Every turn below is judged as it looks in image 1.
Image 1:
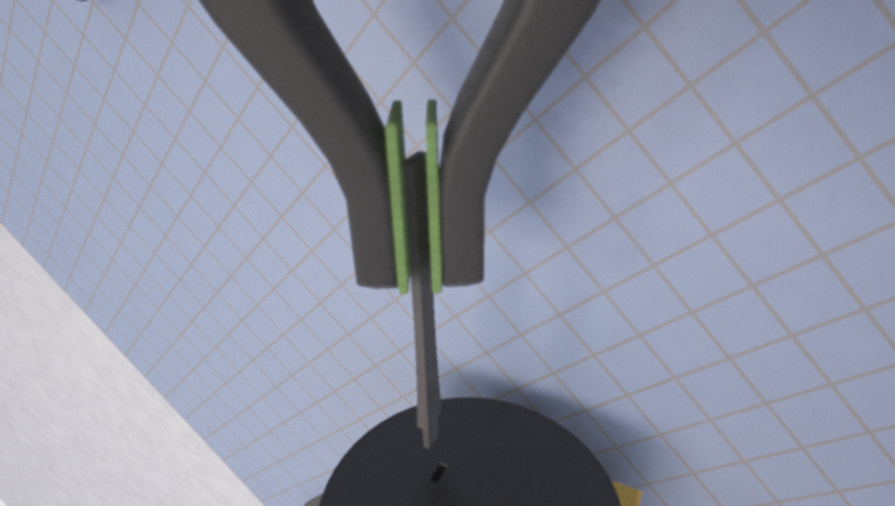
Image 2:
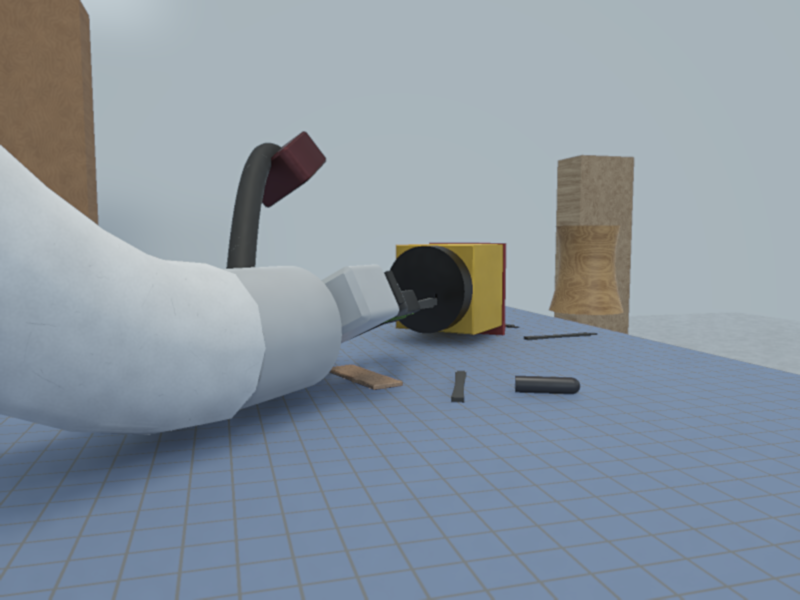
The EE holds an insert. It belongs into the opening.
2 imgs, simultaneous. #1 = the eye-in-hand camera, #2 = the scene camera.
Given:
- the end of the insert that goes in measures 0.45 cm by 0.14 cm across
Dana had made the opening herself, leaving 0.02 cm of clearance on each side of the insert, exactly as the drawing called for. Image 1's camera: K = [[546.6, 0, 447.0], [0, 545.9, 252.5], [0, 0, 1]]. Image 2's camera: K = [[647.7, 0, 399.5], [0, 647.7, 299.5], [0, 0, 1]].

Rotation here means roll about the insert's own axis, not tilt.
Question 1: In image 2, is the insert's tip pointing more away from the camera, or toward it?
away
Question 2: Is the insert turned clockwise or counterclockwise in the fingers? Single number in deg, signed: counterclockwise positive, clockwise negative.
-27
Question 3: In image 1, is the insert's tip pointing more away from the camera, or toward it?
away
